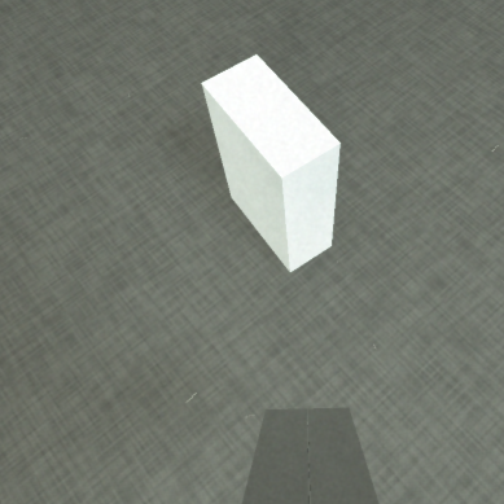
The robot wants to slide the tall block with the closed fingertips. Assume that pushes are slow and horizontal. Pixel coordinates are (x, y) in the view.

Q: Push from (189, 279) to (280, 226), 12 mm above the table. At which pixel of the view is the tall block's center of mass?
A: (275, 175)

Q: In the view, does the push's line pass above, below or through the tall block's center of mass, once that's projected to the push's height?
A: Below it

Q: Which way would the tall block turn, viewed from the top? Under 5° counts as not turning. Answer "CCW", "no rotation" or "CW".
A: CCW
